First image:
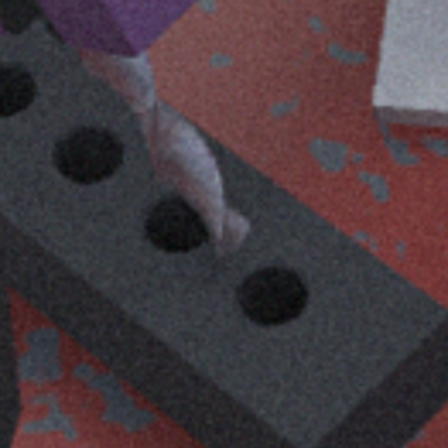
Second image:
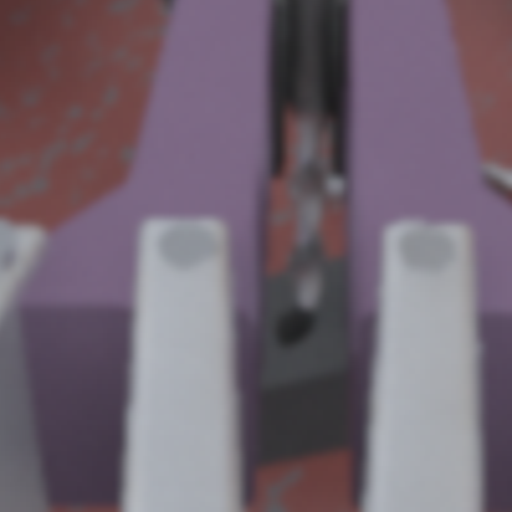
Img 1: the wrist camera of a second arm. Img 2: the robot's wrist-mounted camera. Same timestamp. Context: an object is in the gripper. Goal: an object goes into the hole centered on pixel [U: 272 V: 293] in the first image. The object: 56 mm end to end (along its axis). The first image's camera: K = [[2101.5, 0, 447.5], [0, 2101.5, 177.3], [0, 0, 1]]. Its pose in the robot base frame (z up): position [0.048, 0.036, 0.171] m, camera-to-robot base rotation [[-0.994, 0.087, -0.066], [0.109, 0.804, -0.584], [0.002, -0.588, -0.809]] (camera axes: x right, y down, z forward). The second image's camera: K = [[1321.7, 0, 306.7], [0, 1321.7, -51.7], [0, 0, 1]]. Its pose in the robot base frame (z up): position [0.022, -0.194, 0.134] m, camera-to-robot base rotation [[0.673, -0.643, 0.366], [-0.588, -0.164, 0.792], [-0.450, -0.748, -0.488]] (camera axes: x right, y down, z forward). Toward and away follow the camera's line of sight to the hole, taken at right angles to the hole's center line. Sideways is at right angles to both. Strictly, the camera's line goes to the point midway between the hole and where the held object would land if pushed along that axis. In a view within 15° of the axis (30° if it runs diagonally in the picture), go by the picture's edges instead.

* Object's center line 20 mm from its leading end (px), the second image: (307, 173)
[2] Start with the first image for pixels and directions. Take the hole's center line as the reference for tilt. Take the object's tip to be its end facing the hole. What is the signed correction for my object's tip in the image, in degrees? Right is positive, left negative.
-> -20°
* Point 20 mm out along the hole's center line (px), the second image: (219, 224)
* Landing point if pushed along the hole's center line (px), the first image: (236, 270)
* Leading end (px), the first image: (232, 241)
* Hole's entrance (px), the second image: (293, 324)
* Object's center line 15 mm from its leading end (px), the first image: (151, 114)
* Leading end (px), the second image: (306, 293)
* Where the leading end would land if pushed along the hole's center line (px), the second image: (322, 315)
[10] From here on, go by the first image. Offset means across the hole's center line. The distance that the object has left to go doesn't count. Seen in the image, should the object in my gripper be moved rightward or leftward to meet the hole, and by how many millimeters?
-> Rightward, 2.8 mm
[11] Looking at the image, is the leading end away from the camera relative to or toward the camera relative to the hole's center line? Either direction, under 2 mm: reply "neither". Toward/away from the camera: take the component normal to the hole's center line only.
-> Away
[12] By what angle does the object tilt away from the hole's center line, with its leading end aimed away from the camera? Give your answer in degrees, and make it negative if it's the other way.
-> -19
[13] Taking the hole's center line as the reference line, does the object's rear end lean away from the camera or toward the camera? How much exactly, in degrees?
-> 19° away
